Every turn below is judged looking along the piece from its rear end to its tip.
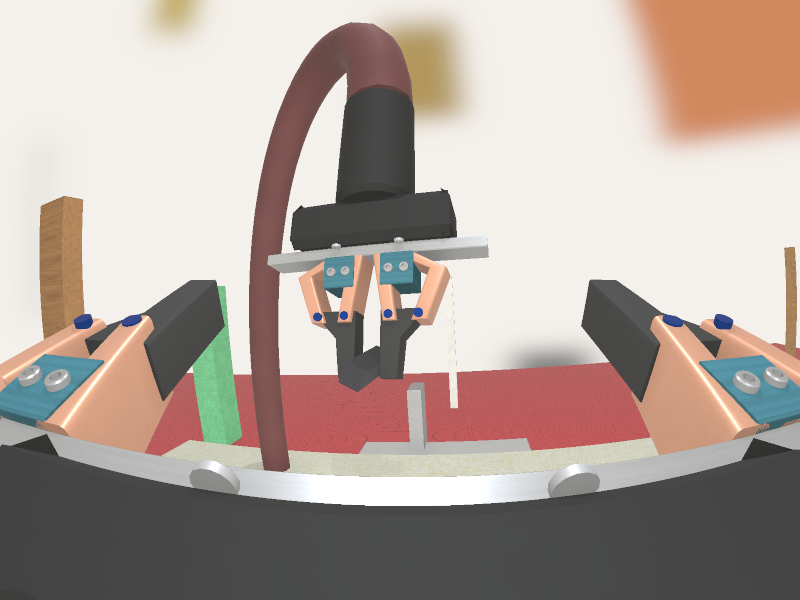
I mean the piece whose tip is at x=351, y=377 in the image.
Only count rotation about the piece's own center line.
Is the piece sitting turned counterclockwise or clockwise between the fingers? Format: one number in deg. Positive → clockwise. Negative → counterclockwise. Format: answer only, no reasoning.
-26
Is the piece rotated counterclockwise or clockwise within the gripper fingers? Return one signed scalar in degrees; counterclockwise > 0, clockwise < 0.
26
